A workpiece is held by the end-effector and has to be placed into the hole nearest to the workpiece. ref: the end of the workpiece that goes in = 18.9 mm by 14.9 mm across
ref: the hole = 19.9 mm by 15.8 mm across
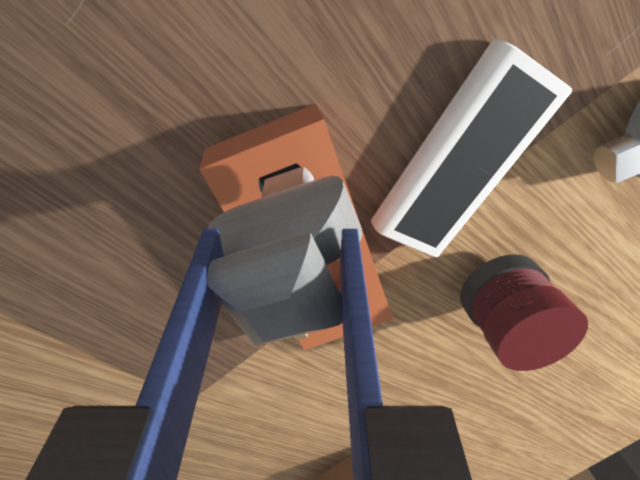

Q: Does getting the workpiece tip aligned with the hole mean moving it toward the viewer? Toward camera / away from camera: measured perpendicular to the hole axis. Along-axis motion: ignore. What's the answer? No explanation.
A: No
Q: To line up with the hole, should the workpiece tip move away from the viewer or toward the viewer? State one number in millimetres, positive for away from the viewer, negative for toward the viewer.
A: 4
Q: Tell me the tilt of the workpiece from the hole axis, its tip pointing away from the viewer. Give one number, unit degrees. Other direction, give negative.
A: -4
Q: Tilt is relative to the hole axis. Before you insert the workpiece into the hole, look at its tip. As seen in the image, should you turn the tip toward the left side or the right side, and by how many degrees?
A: The left side, 8 degrees
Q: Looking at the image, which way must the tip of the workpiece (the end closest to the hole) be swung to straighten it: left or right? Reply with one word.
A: left
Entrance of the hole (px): (283, 182)
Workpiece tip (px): (289, 184)
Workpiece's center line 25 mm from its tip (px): (285, 223)
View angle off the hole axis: 25 degrees
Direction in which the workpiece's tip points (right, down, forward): [0.00, -0.61, 0.79]
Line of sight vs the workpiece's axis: 30 degrees
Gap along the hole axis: 11 mm
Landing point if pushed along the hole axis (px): (287, 172)
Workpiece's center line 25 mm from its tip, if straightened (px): (295, 217)
